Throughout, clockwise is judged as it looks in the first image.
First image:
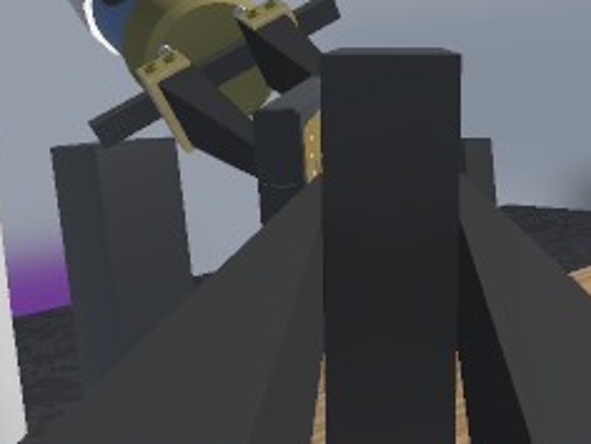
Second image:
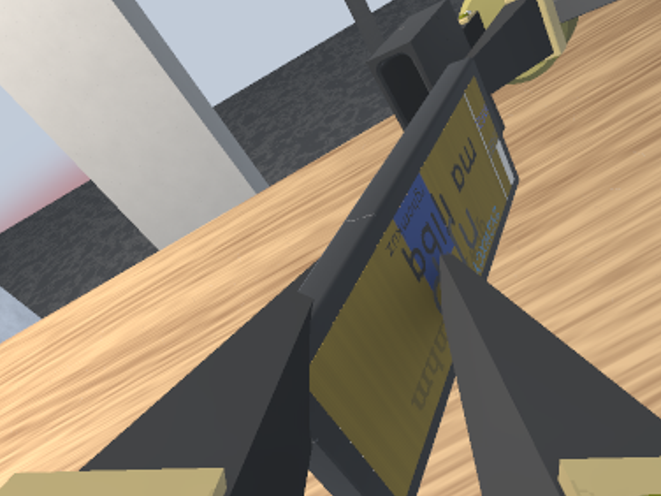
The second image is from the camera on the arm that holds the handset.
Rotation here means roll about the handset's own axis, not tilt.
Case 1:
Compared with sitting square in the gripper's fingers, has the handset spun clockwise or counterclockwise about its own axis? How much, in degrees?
27 degrees clockwise

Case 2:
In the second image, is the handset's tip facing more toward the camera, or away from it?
away

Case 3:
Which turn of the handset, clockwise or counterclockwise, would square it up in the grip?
counterclockwise
